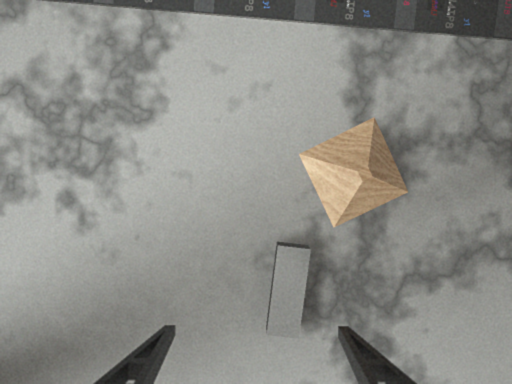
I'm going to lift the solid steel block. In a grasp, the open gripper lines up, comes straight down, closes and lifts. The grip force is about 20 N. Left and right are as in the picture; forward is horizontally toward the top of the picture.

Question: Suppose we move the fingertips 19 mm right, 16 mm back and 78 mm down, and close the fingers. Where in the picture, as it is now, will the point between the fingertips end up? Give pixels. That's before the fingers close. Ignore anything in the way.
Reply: [285, 295]

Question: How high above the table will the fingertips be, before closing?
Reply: 17 mm

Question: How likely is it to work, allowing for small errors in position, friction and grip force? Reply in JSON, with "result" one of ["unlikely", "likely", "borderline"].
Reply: {"result": "unlikely"}

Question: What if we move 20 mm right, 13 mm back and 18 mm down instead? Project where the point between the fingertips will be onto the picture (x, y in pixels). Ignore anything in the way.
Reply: [297, 337]

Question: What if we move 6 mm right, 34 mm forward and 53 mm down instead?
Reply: [266, 229]

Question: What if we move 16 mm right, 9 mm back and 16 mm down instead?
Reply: [290, 332]

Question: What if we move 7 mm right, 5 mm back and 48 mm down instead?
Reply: [268, 296]
